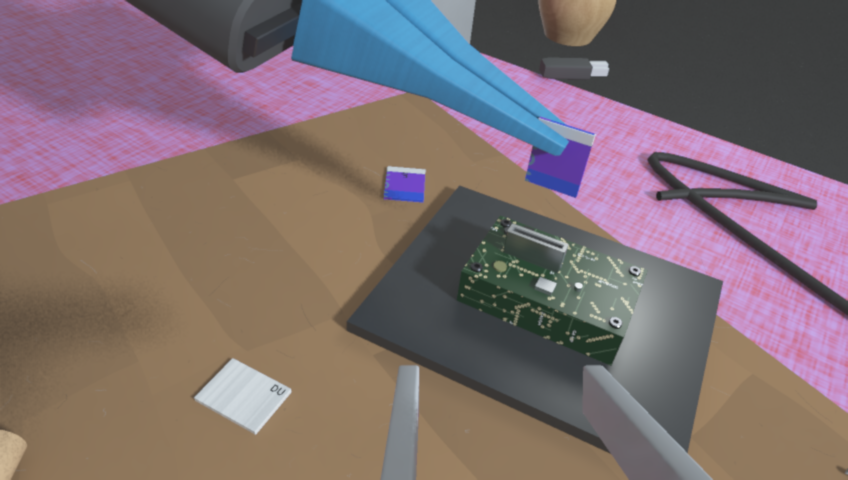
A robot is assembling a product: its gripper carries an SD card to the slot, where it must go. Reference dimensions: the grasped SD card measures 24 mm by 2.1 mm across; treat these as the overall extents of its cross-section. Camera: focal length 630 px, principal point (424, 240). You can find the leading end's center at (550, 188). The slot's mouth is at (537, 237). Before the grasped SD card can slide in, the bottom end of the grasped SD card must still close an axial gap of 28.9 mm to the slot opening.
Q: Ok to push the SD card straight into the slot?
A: Yes. It's lined up and straight, so push it straight in.

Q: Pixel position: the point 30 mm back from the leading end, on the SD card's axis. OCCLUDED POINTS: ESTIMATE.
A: (565, 130)

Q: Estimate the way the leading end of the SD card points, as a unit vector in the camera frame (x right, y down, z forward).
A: [-0.08, 0.75, 0.66]

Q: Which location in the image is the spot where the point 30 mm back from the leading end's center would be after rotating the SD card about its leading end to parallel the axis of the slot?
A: (565, 130)

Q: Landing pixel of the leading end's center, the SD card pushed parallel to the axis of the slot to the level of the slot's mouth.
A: (537, 237)

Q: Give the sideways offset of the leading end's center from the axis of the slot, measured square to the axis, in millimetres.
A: 0 mm
